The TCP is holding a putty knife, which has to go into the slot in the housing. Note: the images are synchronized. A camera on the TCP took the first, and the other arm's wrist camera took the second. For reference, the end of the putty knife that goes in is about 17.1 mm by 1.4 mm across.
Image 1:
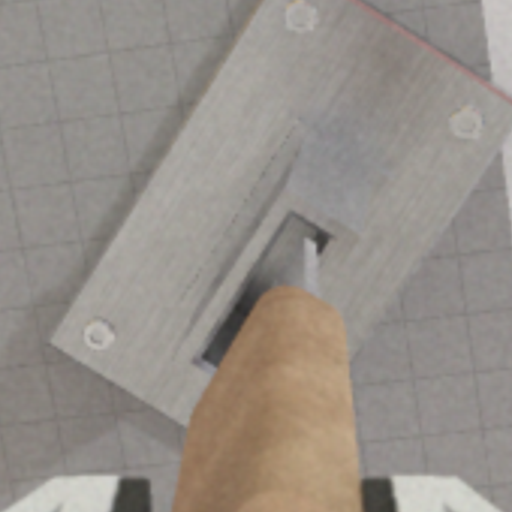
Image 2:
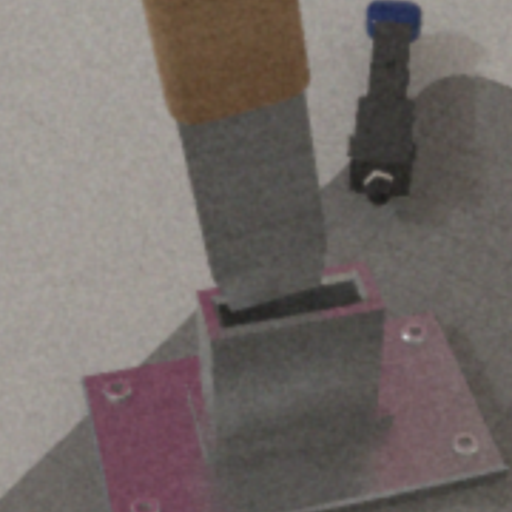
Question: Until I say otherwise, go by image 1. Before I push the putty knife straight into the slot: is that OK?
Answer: No. Swing the putty knife's back end 3 deg left and 6 deg to the far side, pivoting on its tip. Move the putty knife 0.21 cm to the far side. Then slide it straight in.
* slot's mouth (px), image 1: (263, 301)
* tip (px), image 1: (272, 289)
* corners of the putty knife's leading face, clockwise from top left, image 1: (300, 238), (305, 241), (245, 340), (240, 337)
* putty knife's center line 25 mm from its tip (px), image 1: (269, 345)
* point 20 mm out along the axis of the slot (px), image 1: (242, 361)
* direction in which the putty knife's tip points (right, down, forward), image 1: [0.00, -0.17, 0.99]
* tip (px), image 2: (275, 297)
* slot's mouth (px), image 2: (290, 299)
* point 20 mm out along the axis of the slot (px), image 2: (291, 194)
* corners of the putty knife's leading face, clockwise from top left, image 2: (230, 308), (319, 282), (321, 285), (231, 312)
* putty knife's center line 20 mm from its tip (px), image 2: (256, 192)
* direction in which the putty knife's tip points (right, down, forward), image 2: [0.17, 0.74, 0.65]
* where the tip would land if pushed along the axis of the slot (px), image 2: (275, 301)
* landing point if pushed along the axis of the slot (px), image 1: (273, 287)
